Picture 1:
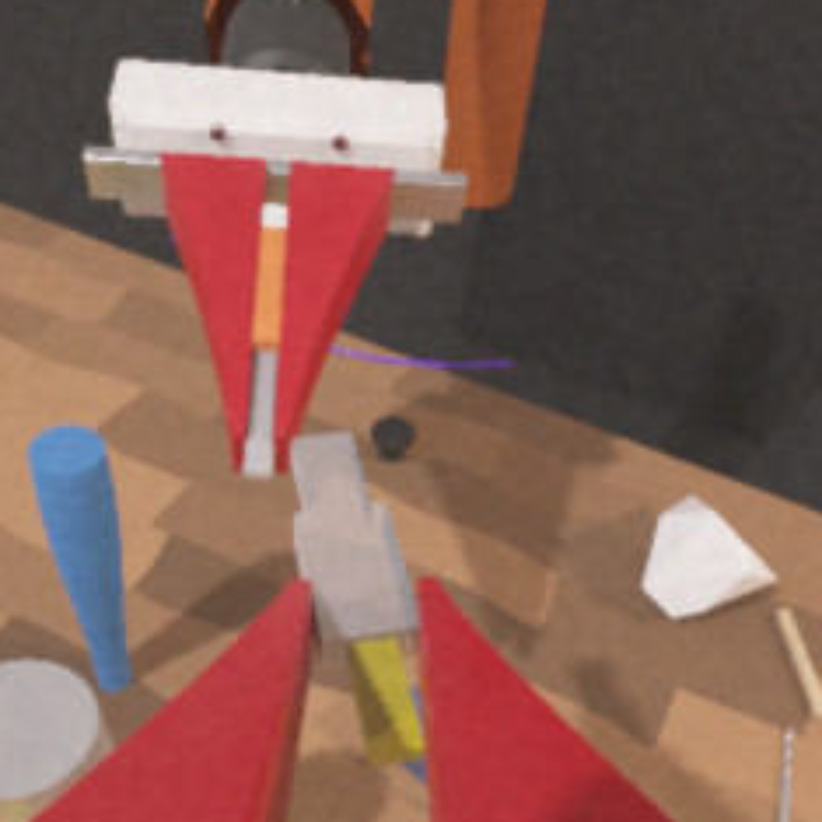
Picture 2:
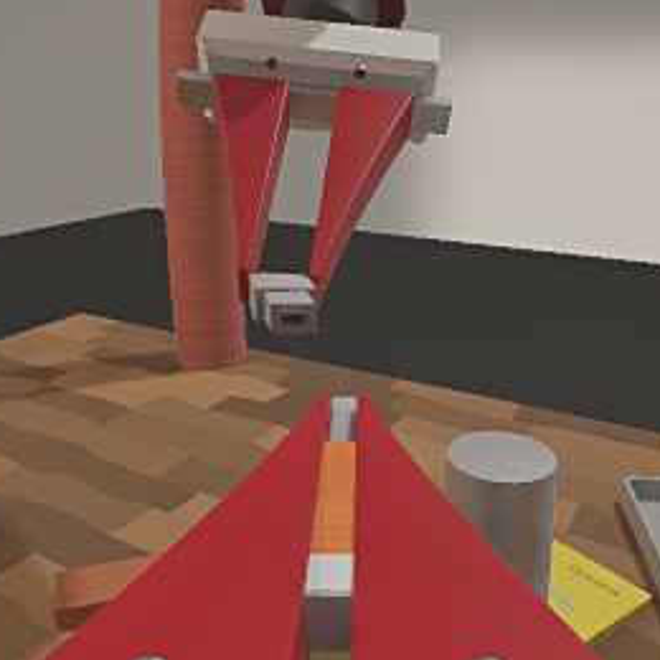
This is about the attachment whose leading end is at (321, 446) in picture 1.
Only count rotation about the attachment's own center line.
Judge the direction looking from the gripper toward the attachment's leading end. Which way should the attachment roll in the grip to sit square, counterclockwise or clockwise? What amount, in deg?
5° counterclockwise
